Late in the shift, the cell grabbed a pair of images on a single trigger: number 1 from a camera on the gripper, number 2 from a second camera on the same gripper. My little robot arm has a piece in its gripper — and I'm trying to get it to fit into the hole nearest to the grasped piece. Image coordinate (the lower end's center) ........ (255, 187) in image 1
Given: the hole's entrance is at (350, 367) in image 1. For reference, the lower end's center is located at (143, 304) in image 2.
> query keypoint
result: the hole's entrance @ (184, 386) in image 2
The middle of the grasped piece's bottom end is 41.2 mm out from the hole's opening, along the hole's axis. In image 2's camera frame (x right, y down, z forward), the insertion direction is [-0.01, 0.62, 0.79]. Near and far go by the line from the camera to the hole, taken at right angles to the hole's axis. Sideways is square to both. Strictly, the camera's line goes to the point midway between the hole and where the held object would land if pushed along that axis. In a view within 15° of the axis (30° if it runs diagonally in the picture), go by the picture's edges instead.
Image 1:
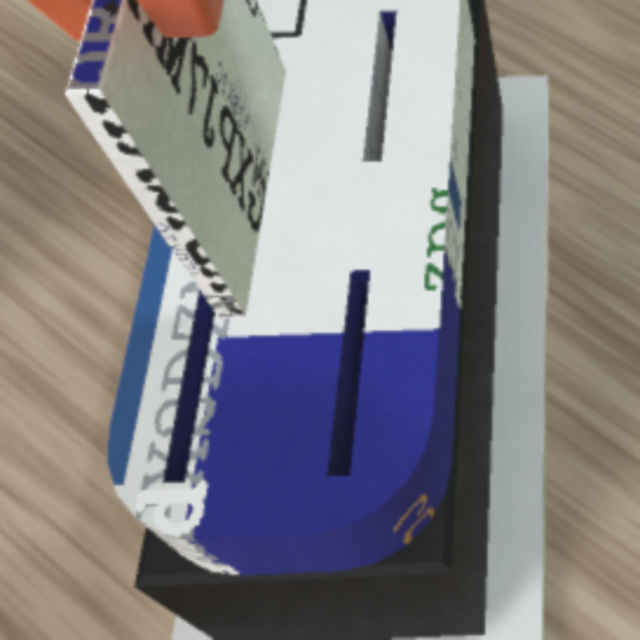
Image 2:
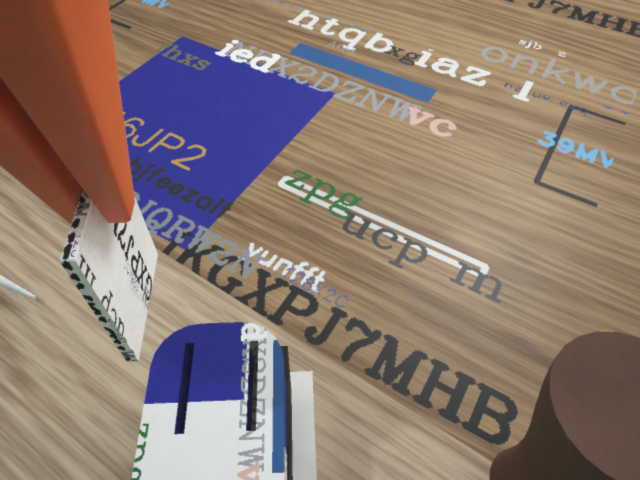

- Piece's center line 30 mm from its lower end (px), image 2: (92, 202)
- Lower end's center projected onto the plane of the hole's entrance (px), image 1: (350, 368)
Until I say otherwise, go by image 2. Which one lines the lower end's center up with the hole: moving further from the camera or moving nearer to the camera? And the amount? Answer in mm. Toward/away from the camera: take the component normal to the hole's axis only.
0.0 mm
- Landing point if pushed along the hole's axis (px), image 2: (184, 385)
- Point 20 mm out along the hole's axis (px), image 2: (167, 352)
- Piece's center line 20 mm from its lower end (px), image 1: (183, 48)
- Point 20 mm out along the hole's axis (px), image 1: (310, 292)
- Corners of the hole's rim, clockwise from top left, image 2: (185, 343), (194, 342), (184, 433), (173, 434)
